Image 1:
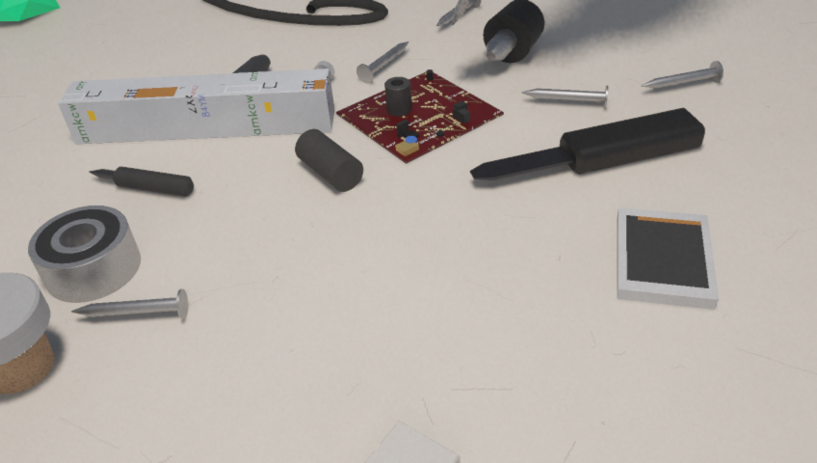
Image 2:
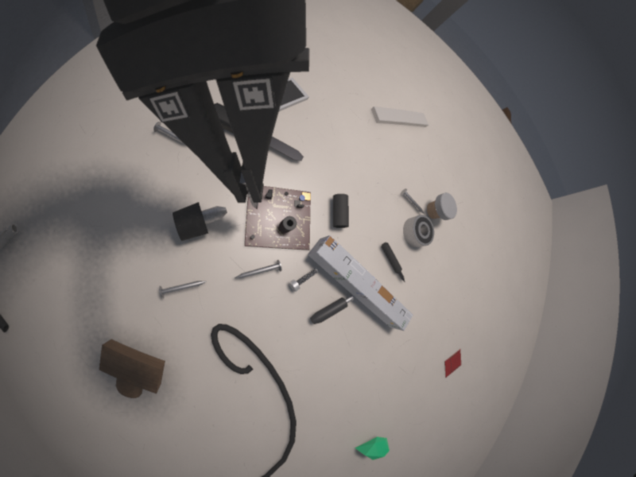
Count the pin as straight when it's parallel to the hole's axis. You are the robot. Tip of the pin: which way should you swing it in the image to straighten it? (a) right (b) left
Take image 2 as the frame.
b
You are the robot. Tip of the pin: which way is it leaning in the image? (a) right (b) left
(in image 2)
a
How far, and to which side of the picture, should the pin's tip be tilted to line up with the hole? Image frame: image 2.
20.4° to the left
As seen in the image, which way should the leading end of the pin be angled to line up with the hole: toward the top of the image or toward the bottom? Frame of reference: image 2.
top
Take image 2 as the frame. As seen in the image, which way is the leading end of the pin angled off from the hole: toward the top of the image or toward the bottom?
bottom
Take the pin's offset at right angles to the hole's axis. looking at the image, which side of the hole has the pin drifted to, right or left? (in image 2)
left
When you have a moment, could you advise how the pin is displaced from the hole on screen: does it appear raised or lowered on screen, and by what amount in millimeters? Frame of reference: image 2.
Raised, 5.0 mm
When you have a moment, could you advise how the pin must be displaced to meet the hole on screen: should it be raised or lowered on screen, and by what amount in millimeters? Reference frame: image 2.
Lowered, 5.0 mm
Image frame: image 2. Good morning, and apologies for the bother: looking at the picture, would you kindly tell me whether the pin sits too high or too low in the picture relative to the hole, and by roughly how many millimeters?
Too high, by 5.0 mm
